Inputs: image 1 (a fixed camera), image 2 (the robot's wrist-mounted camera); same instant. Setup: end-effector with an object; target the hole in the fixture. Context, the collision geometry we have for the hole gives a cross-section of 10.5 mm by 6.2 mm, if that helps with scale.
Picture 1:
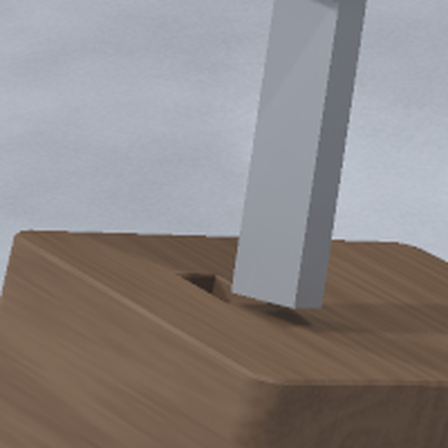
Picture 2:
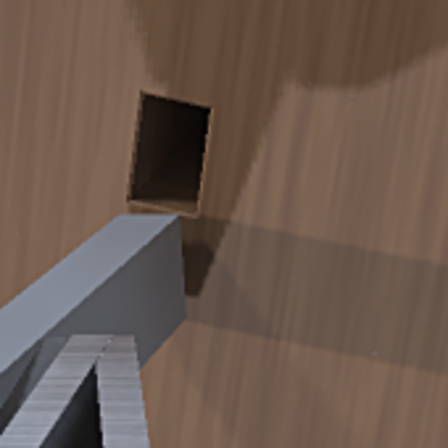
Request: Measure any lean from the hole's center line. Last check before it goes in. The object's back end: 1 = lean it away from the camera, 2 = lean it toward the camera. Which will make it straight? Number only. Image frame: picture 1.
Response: 2
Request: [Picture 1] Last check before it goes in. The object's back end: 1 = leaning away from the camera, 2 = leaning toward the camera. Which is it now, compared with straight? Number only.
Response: 1
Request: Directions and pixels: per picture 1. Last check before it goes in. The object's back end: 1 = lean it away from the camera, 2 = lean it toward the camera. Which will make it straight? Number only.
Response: 2
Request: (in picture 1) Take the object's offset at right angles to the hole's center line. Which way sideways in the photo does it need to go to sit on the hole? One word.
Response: left
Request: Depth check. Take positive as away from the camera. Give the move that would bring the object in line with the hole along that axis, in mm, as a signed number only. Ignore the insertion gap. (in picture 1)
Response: +7.6
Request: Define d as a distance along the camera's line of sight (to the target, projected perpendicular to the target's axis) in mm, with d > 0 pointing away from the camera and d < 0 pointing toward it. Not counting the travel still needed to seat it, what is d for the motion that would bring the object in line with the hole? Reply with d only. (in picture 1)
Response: 7.6
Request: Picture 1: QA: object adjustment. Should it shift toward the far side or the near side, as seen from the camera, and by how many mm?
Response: Far side, 7.6 mm
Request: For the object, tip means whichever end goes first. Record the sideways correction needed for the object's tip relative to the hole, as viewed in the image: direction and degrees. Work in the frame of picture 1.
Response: Left, 5°
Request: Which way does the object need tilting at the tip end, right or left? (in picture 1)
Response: Left
